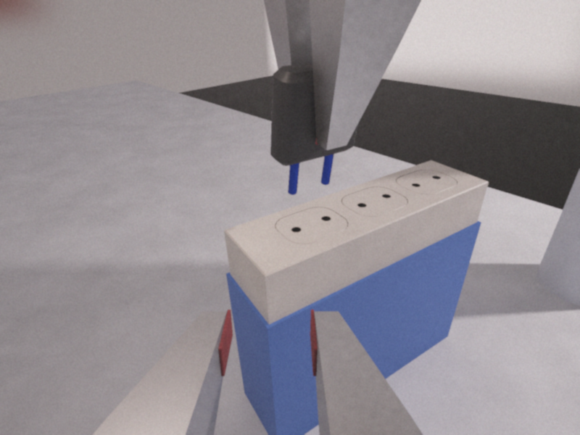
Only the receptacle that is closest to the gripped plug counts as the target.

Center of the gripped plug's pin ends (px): (309, 187)
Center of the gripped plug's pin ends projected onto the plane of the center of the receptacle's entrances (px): (309, 225)
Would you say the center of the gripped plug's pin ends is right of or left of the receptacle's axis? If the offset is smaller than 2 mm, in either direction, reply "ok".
ok
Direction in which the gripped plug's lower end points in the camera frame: [-0.06, 0.77, 0.64]
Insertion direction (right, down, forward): [0.03, 0.85, 0.52]
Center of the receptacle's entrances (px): (311, 224)
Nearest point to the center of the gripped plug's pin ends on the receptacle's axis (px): (311, 186)
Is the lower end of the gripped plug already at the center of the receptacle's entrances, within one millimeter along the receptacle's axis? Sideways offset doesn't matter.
No
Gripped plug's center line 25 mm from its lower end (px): (314, 141)
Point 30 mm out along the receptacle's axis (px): (311, 170)
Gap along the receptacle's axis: 21 mm
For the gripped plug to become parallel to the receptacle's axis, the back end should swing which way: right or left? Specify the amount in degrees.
Left, 6 degrees
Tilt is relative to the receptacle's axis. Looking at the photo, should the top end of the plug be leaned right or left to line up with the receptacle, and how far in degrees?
Left, 6°
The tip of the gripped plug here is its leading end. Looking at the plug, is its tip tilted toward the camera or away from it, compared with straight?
away
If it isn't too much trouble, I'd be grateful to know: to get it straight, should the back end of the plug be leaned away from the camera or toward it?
Away
